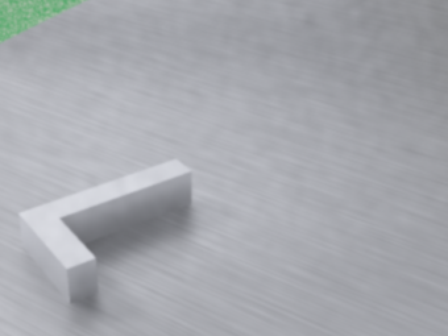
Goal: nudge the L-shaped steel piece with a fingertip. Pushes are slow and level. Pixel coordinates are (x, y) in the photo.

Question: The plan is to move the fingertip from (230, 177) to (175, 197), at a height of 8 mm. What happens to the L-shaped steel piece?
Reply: It slides along with almost no turn.
